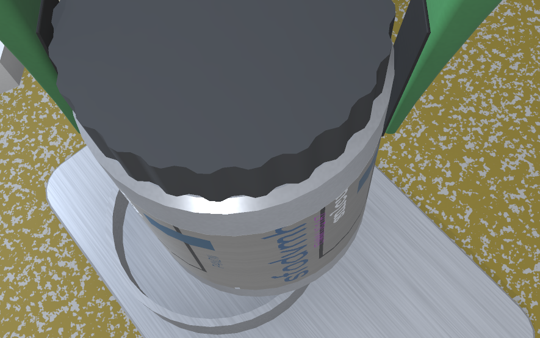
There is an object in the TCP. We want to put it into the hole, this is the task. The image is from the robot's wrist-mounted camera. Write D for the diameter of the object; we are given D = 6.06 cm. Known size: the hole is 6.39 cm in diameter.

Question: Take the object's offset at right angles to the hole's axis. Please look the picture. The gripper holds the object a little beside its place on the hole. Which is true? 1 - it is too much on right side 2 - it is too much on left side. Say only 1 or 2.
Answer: 1
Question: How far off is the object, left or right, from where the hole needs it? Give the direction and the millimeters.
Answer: 14.2 mm right
